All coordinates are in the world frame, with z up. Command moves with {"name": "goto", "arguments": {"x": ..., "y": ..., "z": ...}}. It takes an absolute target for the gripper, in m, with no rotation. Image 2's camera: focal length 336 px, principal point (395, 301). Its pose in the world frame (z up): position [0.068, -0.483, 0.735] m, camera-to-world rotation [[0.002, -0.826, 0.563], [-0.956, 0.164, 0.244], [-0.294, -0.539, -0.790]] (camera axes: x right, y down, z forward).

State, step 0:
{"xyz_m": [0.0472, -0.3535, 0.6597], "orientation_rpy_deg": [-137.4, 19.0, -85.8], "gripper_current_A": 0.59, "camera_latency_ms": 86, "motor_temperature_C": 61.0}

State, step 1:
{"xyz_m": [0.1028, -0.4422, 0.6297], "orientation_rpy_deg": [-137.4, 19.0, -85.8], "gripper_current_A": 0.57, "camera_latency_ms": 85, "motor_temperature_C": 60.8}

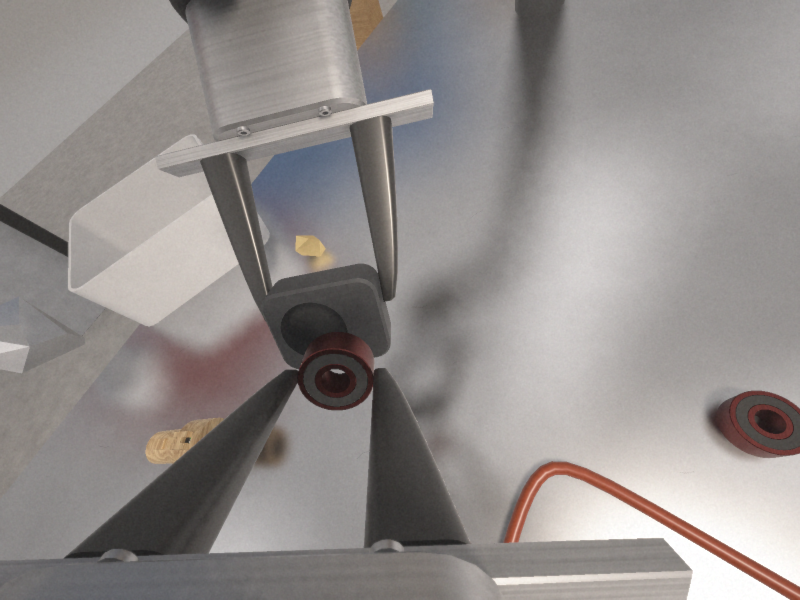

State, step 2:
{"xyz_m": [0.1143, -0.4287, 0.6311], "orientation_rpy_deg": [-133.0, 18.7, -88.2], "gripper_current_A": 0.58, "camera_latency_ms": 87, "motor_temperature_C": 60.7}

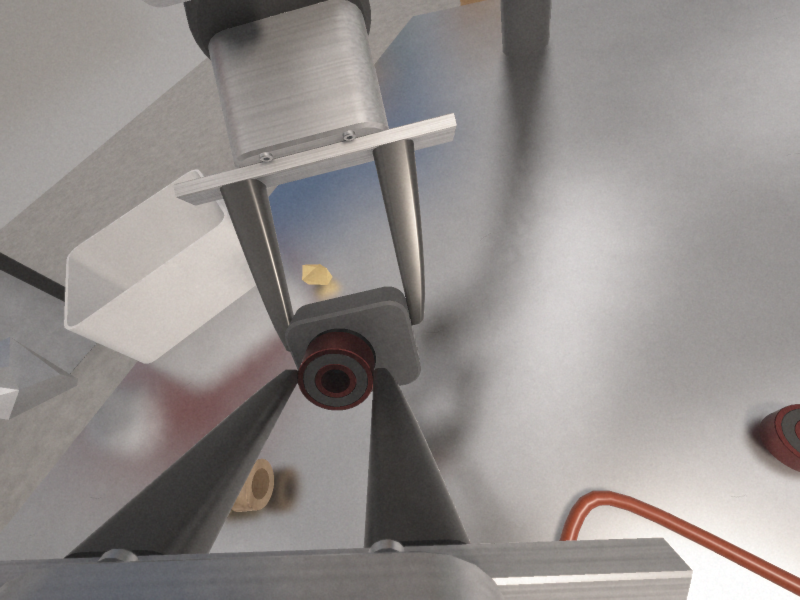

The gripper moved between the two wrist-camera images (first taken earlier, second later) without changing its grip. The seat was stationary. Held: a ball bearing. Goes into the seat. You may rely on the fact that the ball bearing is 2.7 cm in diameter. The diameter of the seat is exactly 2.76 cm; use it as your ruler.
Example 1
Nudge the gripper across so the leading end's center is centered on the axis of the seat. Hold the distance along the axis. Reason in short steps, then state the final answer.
Now at [0.1143, -0.4287, 0.6311]
Move by [-0.0001, -0.0002, -0.0003]
x: 0.1143 - 0.0001 = 0.1142
y: -0.4287 - 0.0002 = -0.4289
z: 0.6311 - 0.0003 = 0.6308
Answer: {"name": "goto", "arguments": {"x": 0.1142, "y": -0.4289, "z": 0.6308}}
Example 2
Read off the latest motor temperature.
60.7 C
